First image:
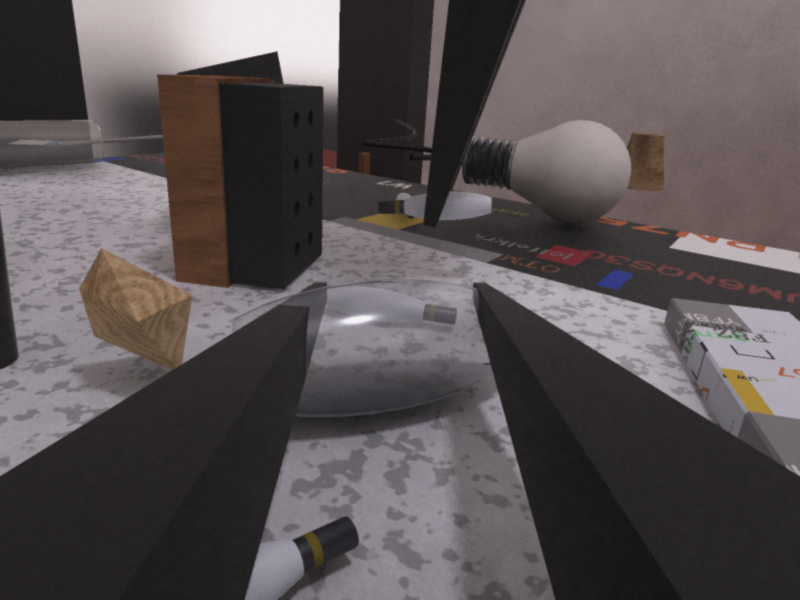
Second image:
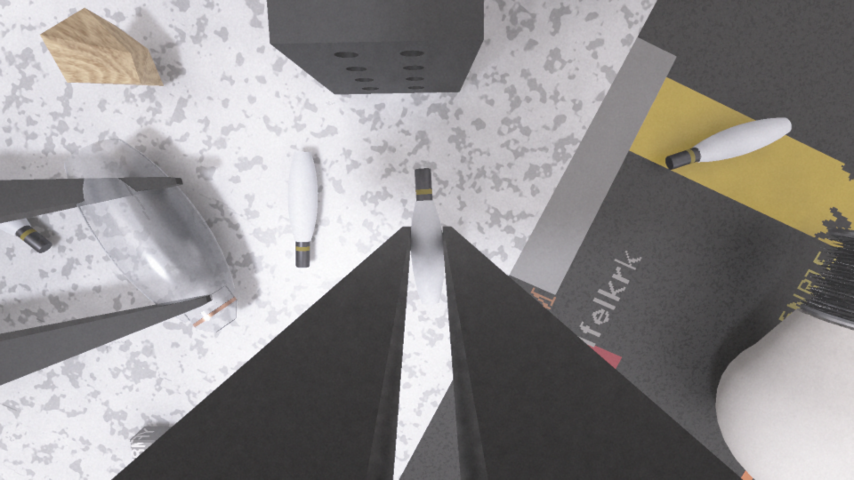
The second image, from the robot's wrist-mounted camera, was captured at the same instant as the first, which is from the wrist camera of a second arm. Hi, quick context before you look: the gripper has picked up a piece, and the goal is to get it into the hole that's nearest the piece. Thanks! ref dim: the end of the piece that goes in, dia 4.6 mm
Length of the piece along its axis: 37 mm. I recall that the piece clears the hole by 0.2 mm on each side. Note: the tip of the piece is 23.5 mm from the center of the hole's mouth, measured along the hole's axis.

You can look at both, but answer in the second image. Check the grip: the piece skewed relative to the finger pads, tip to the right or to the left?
left
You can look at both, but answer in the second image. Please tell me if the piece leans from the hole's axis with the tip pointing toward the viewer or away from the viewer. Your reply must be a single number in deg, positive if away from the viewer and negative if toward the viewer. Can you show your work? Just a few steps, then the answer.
If it were straight, the piece would be seen about 90° from end-on
It's seen about 84° from end-on
Its rear end leans 90 - 84 = 6° toward the viewer, so its tip points away from the viewer
So: +6
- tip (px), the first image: x=379, y=207
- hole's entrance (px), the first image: x=310, y=200
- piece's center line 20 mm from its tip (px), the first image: x=439, y=206
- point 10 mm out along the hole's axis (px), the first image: x=339, y=203
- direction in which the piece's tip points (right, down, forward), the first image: [-0.99, -0.01, 0.15]
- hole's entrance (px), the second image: x=414, y=78
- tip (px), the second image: x=422, y=169
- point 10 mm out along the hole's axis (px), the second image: x=415, y=118
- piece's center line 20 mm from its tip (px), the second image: x=426, y=242
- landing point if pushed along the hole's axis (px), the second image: x=420, y=79
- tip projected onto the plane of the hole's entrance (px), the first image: x=312, y=200
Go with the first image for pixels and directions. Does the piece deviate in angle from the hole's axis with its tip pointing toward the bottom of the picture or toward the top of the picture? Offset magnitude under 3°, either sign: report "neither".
down
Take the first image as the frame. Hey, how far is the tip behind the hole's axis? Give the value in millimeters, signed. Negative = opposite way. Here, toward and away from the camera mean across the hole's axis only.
+1.5
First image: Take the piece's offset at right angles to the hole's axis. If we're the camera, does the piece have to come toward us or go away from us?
toward us
